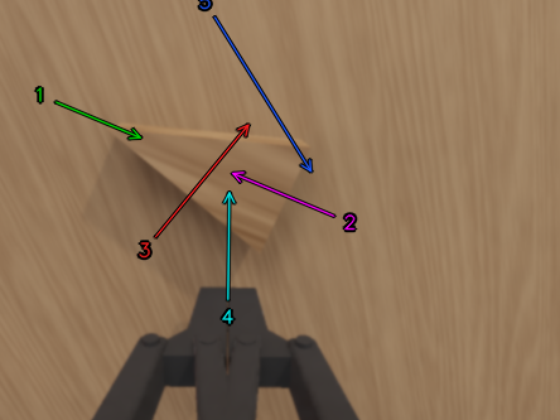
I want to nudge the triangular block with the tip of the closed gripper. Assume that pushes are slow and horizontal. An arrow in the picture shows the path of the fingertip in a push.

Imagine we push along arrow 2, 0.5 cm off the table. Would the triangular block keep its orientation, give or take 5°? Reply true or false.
true
